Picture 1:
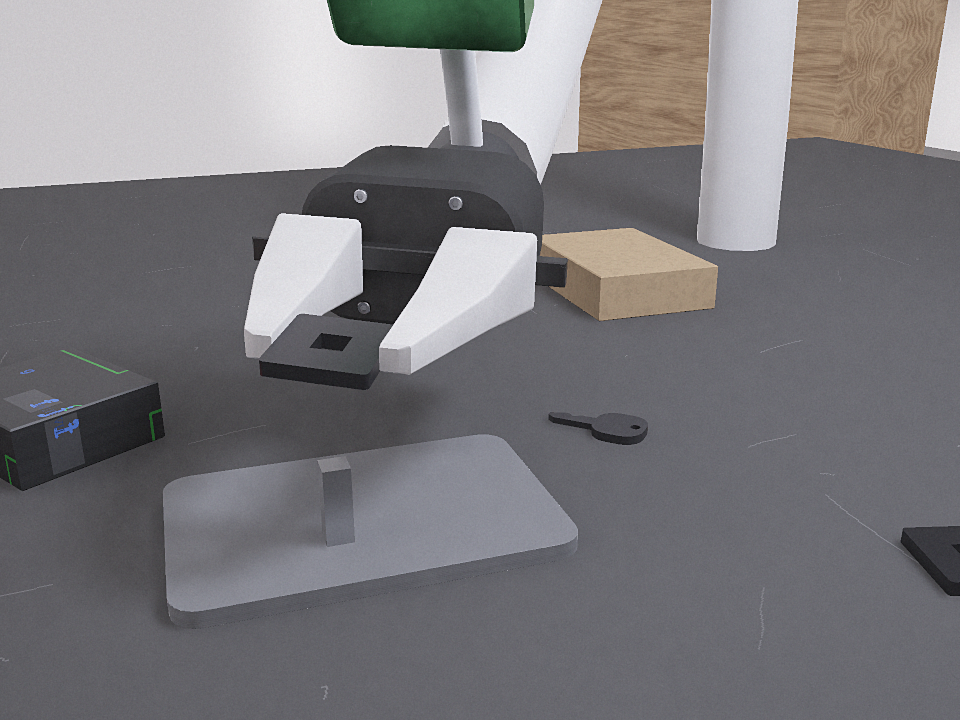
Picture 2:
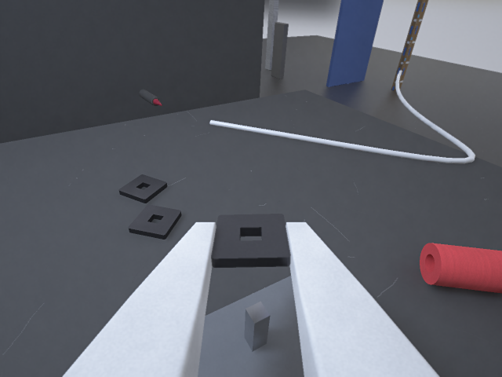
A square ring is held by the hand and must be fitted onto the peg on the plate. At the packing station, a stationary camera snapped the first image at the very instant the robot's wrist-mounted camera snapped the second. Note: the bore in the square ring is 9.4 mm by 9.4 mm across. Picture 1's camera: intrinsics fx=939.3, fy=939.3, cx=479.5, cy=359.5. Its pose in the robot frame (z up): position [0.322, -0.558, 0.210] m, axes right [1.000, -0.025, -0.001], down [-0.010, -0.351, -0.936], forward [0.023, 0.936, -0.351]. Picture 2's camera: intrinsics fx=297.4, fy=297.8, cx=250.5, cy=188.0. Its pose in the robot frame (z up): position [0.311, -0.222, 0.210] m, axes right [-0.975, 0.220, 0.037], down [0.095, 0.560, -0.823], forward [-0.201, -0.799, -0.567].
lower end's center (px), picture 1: (331, 357)
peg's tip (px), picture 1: (334, 464)
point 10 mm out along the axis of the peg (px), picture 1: (332, 434)
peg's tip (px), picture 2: (257, 312)
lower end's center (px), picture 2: (251, 243)
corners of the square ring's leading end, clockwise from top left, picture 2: (219, 223), (283, 222), (290, 267), (211, 268)
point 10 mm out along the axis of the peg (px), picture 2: (258, 299)
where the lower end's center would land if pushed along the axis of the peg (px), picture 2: (248, 296)
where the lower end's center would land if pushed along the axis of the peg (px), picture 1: (339, 478)

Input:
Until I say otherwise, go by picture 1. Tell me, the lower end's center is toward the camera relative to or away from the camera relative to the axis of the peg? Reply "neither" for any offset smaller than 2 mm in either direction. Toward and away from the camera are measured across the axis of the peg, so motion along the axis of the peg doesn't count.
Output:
toward

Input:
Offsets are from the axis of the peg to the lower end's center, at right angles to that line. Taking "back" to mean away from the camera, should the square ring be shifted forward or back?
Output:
back

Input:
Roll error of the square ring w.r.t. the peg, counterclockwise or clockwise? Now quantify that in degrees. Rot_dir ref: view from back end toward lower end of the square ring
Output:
clockwise, 30°

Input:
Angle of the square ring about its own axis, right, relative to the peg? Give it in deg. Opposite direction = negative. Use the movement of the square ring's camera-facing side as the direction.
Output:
-30

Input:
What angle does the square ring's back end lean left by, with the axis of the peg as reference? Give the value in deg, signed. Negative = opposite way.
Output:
-1

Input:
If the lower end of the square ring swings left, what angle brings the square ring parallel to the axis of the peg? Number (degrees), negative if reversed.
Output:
-1

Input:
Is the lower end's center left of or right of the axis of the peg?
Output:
right

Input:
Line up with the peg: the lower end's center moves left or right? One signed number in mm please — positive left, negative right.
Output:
+1

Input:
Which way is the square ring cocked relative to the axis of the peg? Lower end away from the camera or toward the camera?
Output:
away

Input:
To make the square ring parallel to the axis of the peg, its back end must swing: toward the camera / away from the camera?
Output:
away
